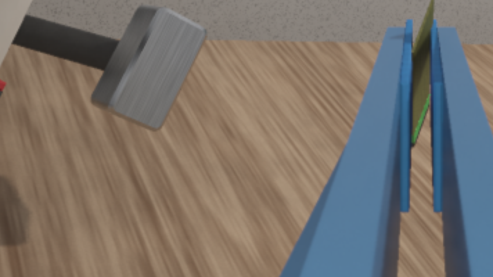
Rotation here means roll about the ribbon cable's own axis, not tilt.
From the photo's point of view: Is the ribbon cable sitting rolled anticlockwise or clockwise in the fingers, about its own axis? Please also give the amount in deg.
clockwise, 20 degrees
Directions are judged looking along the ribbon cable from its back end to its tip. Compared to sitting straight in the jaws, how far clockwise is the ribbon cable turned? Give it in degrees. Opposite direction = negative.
+20
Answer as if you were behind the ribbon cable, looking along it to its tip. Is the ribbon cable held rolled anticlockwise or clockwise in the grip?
clockwise
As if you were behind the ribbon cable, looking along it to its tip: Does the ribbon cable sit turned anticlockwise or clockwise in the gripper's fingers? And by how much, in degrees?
clockwise, 20 degrees
